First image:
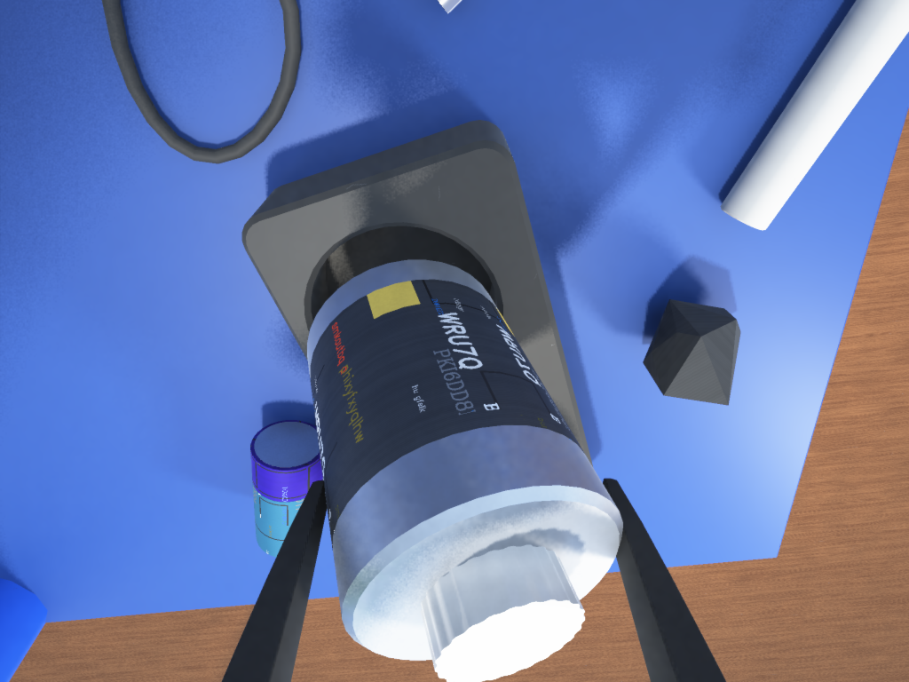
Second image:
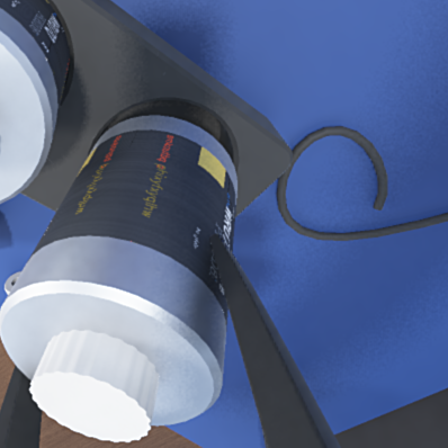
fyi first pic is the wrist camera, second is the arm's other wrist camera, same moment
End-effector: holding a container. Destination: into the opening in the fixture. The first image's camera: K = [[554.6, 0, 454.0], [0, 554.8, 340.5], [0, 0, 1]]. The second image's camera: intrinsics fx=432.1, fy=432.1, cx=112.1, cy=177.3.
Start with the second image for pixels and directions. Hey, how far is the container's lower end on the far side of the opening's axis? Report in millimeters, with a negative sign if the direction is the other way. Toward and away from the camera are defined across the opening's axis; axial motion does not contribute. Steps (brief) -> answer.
The second image: leading end at (160, 179), opening at (162, 168)
The first image: leading end at (404, 340), opening at (404, 317)
Let g be the gap along the axis, d the offset away from the second image's camera, and s the offset to the right in the second image
s ≈ -1.7 mm
In the second image it looks 4.5 mm out along the axis: 0.53 g + 0.85 d + 0.01 s = 4.5
In the first image it looks 8.0 mm out along the axis: 0.5 g - 0.83 d - 0.22 s = 8.0
Solving: g = 11.8 mm, d = -2.1 mm
Answer: -2.1
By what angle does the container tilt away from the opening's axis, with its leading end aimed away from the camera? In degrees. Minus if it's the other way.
0
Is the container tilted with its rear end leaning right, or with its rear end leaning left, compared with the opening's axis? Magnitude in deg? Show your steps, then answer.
Leading end at (160, 179)
50 mm back along its center line: (135, 261)
If it were straight, that would be at (176, 257)
The difference has a component of 41.3 px left
At about 2.85 px/mm, that's 41.3 / 2.85 = 14.5 mm
Its rear end leans asin(14.5 / 50) = 17° that way, so its leading end points right
Answer: left, 17°
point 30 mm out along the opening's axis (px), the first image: (398, 365)
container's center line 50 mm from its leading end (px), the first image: (443, 450)
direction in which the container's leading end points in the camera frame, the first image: [-0.28, -0.61, 0.74]
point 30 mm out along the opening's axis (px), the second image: (170, 206)
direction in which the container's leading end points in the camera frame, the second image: [0.27, -0.58, 0.77]
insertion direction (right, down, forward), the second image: [-0.01, -0.54, 0.84]
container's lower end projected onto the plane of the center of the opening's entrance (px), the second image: (158, 166)
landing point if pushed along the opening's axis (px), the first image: (406, 323)
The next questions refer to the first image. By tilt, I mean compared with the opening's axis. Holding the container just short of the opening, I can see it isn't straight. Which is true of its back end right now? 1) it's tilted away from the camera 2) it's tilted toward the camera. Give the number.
1
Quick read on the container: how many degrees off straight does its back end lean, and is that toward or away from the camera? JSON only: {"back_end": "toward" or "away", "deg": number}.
{"back_end": "away", "deg": 4}
